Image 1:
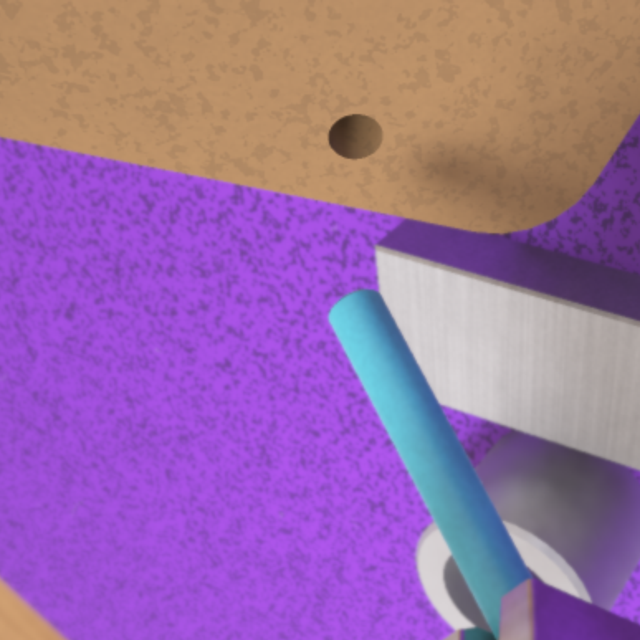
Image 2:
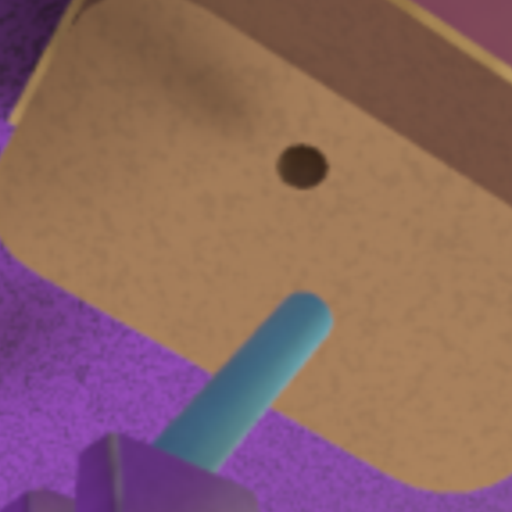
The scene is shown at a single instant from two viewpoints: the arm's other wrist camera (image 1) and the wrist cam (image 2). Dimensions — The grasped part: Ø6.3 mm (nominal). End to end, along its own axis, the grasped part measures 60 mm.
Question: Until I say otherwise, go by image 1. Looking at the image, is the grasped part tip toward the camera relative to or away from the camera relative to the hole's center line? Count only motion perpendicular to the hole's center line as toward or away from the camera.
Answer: toward
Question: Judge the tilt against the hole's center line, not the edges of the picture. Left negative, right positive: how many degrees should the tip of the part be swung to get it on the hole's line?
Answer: 15.1°
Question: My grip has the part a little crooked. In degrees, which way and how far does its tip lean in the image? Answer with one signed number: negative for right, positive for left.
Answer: 15.1°
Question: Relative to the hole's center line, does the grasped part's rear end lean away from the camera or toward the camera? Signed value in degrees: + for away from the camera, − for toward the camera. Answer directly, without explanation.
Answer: +11.0
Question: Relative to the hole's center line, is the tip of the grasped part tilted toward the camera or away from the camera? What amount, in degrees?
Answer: 11.0° toward
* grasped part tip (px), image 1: (353, 305)
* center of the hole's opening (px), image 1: (355, 137)
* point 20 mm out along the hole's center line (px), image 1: (384, 268)
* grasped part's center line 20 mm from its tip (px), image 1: (437, 462)
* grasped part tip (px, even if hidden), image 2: (306, 315)
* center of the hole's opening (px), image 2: (302, 167)
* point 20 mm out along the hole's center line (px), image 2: (279, 262)
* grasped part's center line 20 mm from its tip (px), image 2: (235, 398)
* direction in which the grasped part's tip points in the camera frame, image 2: [0.47, -0.50, 0.73]
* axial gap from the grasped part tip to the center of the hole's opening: 26.0 mm
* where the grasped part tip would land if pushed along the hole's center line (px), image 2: (333, 186)
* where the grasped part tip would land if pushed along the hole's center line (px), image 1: (317, 128)
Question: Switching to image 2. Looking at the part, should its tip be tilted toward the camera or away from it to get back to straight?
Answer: toward
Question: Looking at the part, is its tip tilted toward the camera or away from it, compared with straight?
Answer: away
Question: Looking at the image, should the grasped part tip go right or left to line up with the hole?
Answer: left
